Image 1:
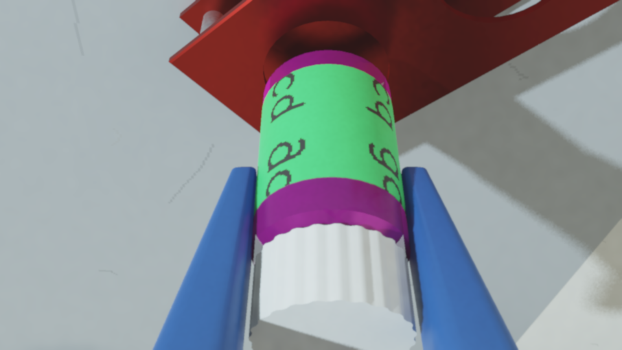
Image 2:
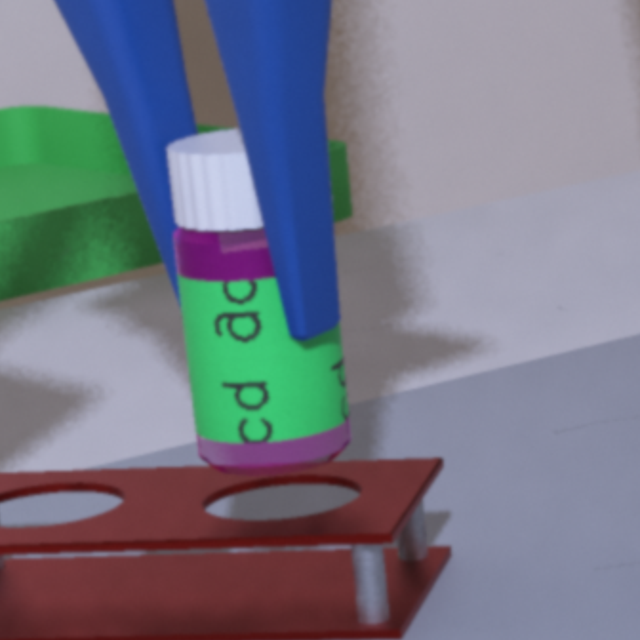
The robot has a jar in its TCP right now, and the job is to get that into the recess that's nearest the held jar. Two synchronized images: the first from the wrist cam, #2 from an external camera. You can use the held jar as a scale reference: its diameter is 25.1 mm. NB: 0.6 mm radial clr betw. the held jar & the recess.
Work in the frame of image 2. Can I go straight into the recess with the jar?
Yes. It's lined up and straight, so guide it straight in.

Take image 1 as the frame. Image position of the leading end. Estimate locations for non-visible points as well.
[326, 94]

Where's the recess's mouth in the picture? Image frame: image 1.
[326, 74]

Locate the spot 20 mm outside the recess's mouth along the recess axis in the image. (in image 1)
[328, 144]

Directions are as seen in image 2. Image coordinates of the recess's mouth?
[282, 496]

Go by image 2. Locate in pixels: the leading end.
[276, 457]

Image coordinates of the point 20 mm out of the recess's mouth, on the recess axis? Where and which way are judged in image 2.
[269, 378]

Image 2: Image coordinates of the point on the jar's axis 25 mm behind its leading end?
[260, 308]

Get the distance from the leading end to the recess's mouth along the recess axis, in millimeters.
6.8 mm

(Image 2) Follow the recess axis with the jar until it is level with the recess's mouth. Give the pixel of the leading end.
[280, 497]

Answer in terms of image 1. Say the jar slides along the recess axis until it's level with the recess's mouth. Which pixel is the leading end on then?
[326, 72]

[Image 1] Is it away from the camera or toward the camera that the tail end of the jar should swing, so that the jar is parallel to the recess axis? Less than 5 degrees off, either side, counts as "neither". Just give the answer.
neither
